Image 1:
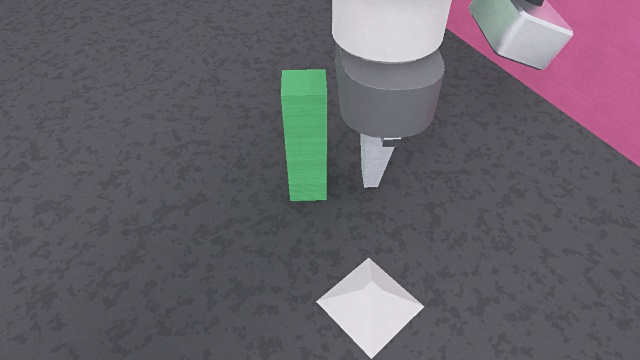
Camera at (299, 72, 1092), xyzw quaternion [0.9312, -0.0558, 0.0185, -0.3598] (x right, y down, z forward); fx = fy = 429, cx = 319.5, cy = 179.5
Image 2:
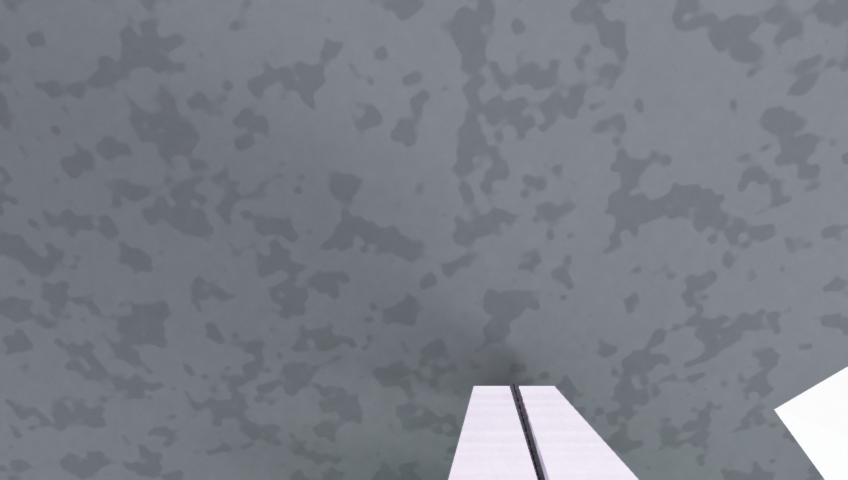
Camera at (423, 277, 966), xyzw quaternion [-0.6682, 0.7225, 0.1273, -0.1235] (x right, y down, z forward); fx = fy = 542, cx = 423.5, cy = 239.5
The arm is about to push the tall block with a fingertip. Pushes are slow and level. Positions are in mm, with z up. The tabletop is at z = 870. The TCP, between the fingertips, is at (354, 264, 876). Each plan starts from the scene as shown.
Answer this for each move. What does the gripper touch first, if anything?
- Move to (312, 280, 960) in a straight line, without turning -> The tall block
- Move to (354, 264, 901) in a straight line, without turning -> Nothing
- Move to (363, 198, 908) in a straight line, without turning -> Nothing
